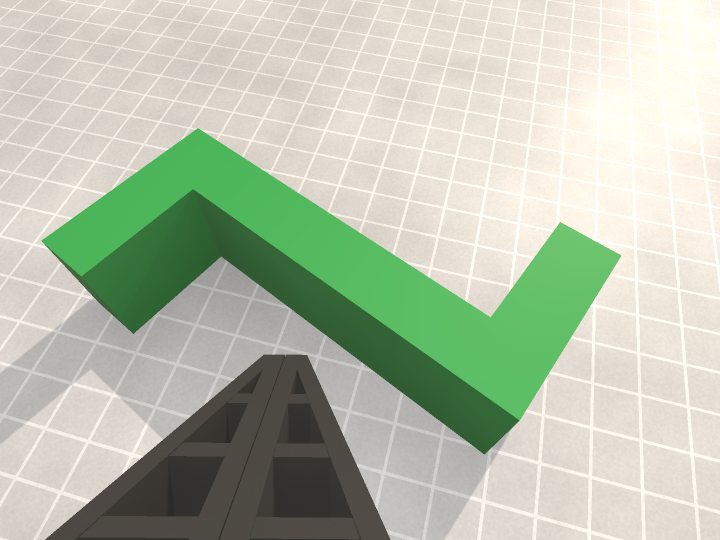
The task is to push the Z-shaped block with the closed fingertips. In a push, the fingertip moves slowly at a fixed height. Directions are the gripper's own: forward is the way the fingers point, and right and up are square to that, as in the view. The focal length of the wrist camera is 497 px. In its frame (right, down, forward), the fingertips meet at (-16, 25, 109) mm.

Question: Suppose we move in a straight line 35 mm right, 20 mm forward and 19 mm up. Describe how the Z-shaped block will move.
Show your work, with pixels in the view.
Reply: The push goes from (286, 384) to (436, 277).
In the view, it goes mostly right.
The center of mass is at (332, 281). Projected to the push's height, it's at (331, 269).
The push's line passes below the center of mass.
Pushing right, below the center of mass, turns it counterclockwise.
Answer: It slides, and turns counterclockwise by about 20° (seen from above).

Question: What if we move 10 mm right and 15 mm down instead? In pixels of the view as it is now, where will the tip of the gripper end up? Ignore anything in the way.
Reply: (331, 446)
